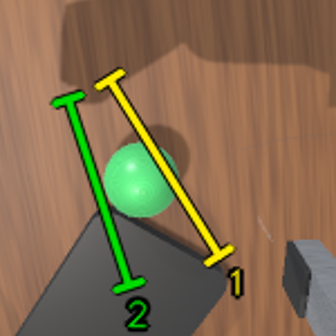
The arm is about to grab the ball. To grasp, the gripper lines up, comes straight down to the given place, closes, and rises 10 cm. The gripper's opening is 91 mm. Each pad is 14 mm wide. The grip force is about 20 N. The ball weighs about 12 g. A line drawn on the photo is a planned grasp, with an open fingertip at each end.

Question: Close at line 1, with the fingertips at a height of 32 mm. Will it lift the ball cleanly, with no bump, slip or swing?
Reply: No.
